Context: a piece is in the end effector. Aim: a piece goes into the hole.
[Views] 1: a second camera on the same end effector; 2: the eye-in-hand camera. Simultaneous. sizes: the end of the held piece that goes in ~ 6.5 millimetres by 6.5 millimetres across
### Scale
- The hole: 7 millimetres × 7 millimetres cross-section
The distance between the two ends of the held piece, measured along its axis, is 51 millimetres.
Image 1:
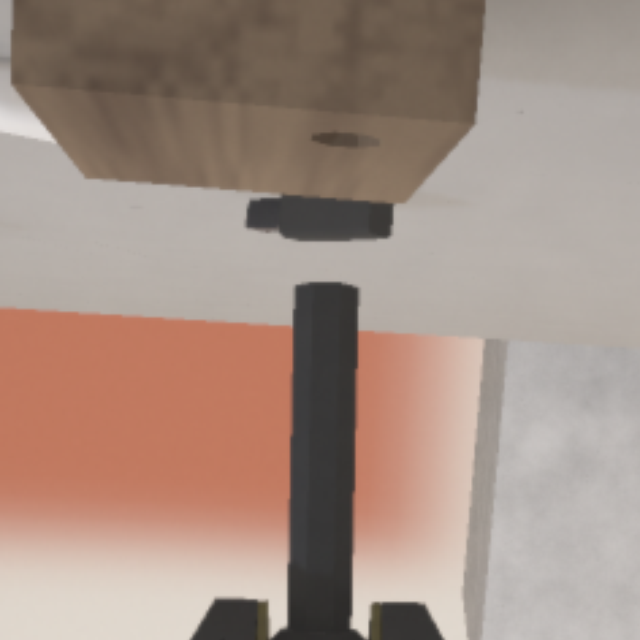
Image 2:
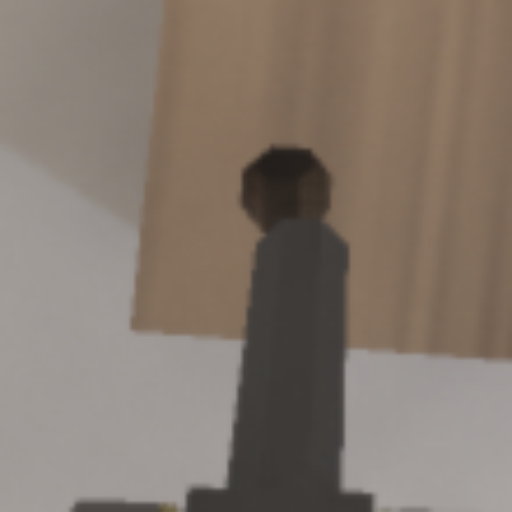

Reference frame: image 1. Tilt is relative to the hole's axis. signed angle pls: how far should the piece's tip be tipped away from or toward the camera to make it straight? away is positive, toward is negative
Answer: -8.9°

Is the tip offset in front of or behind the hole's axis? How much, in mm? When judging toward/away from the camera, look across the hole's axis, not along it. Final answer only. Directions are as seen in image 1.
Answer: In front, 1 mm

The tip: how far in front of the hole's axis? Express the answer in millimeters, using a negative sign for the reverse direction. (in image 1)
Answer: 1

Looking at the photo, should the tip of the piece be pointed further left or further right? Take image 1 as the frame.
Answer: It should be pointed further right.

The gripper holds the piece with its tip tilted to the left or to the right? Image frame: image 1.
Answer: The tip is tilted to the left.

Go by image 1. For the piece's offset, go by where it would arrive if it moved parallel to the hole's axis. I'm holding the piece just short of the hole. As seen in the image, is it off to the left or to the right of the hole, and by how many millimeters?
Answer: To the left, 1 mm

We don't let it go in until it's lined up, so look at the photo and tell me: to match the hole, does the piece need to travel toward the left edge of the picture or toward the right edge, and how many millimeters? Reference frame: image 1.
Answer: Toward the right edge, 1 mm
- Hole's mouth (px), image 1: (346, 140)
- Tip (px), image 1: (326, 289)
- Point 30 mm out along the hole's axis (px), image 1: (326, 440)
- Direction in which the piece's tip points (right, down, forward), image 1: [0.02, -1.00, -0.01]
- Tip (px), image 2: (301, 262)
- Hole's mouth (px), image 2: (286, 191)
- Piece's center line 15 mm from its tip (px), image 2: (293, 372)
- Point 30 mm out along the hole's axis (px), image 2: (290, 326)
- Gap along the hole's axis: 15 mm
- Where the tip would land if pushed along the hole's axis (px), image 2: (298, 201)
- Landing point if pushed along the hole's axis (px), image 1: (336, 137)
